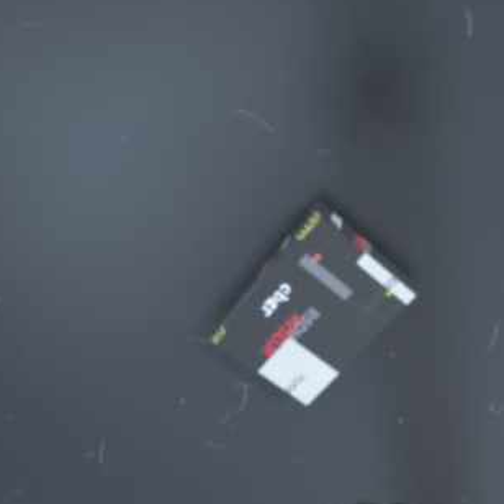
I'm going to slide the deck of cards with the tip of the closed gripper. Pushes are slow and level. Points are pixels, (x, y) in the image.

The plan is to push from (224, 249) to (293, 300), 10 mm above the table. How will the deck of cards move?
It slides along with almost no turn.
